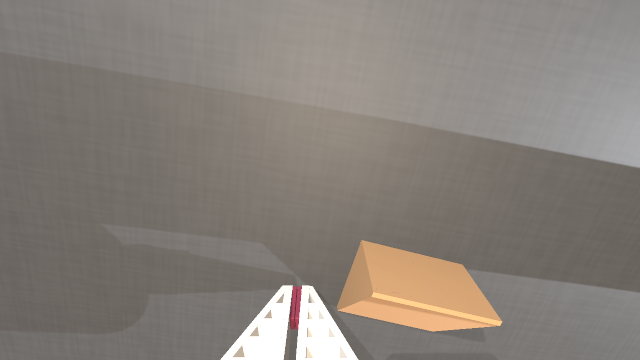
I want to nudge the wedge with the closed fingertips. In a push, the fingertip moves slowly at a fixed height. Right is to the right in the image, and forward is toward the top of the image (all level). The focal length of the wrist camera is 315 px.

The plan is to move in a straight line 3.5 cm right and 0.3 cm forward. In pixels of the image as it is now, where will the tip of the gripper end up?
(375, 285)

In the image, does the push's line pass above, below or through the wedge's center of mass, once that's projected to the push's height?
Through it

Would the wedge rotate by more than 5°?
No
